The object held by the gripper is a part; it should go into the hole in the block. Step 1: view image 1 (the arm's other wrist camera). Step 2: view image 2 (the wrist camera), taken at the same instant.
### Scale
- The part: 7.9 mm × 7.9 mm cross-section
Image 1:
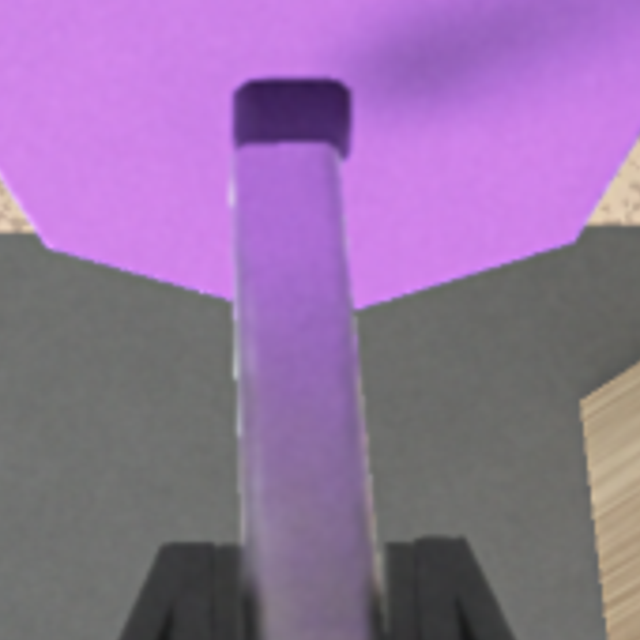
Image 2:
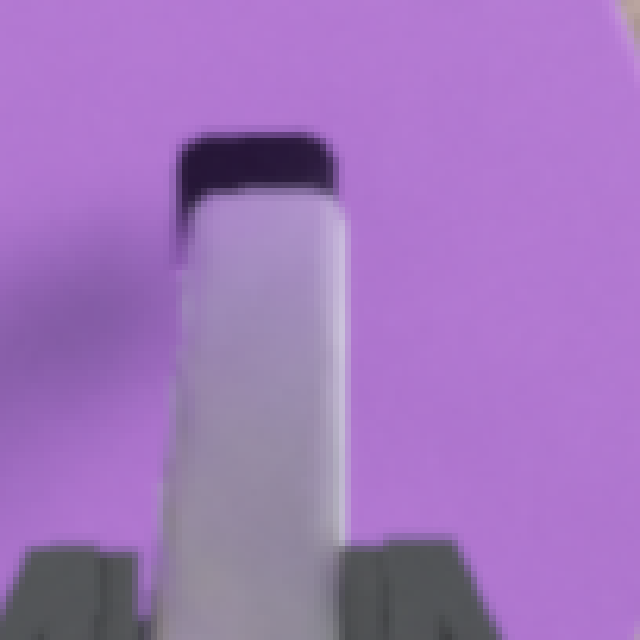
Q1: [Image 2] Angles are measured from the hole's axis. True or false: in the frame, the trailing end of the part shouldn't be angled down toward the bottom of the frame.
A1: True
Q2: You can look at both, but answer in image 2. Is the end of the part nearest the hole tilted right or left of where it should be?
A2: right
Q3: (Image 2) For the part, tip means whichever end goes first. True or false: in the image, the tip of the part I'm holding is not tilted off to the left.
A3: True
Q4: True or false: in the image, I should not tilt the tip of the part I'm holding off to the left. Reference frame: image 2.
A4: False
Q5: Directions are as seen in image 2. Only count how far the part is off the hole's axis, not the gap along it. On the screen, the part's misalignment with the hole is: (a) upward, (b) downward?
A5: (b) downward
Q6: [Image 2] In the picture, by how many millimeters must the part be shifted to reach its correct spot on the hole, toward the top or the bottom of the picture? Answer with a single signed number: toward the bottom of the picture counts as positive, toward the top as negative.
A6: -0.7 mm
